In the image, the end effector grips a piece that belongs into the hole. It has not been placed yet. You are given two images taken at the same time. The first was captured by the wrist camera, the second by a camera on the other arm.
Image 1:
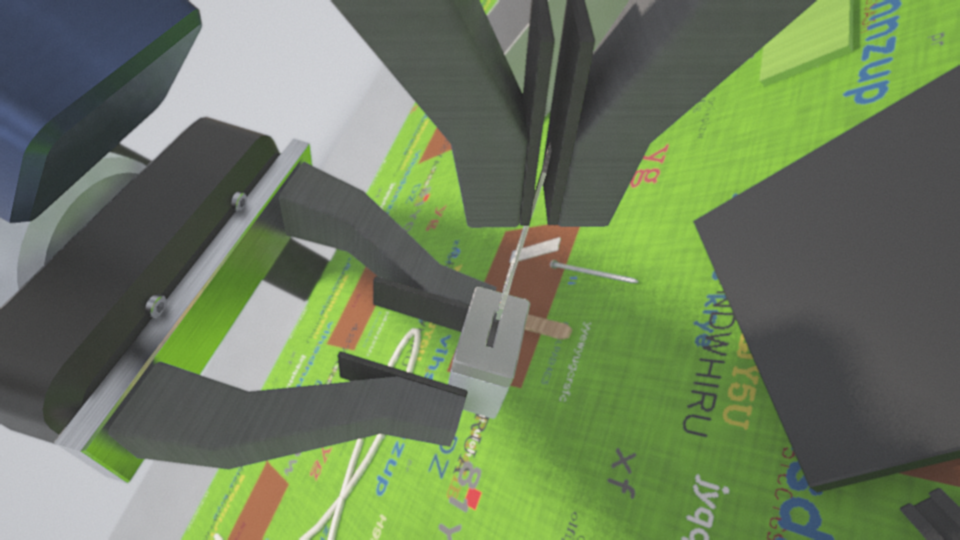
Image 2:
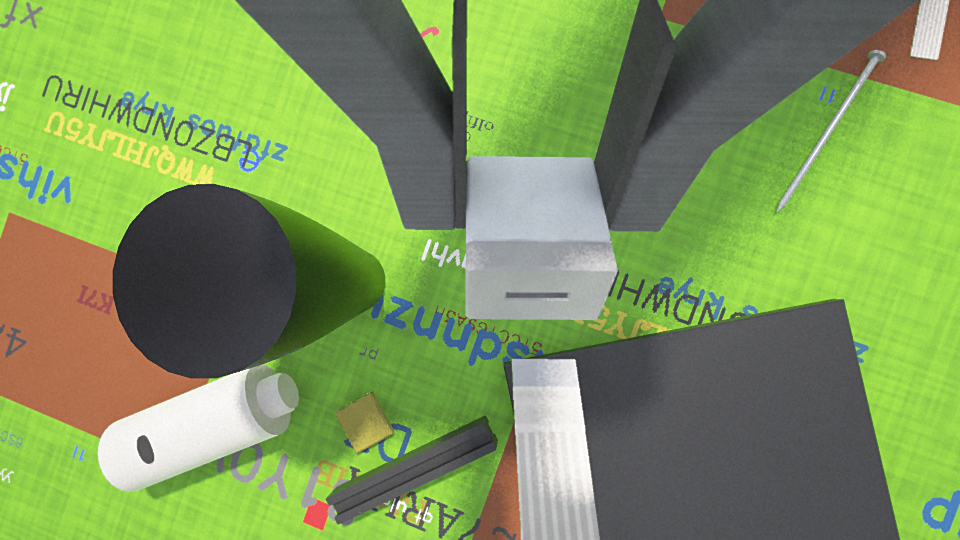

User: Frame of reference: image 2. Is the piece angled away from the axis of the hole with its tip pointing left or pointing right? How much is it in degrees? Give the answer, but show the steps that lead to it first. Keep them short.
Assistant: Tip at x=543, y=360
20 mm back along its center line: x=558, y=521
If it were straight, that would be at x=558, y=521
The difference has a component of 0.0 px right
At about 8.98 px/mm, that's 0.0 / 8.98 = 0.0 mm
Its rear end leans asin(0.0 / 20) = 0° that way
Answer: 0 deg
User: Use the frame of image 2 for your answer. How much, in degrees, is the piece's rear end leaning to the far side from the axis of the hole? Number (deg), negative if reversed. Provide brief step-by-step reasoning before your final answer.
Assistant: If it were straight, the piece would be seen about 63° from end-on
It's seen about 63° from end-on
Its rear end leans 63 - 63 = 0°
Answer: 0
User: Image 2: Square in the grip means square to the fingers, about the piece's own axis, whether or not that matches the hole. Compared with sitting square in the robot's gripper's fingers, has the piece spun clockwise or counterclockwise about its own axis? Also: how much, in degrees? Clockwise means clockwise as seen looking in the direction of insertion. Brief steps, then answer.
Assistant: Across its tip, its midline runs from x=511, y=360 to x=574, y=360
Square in the fingers, that would run from x=512, y=364 to x=575, y=357
So it's rolled about 14° clockwise
Answer: Clockwise, 14 deg
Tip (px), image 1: x=502, y=303
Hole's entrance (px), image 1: x=493, y=328
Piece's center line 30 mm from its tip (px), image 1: x=533, y=201
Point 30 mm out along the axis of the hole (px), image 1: x=521, y=243
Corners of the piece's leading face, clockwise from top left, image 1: x=504, y=287, x=508, y=288, x=499, y=320, x=495, y=319
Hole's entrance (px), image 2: x=537, y=296
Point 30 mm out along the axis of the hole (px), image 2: x=557, y=515
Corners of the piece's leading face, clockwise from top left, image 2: x=512, y=359, x=575, y=359, x=574, y=362, x=511, y=362
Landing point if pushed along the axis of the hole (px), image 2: x=537, y=296
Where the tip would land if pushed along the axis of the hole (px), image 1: x=493, y=328
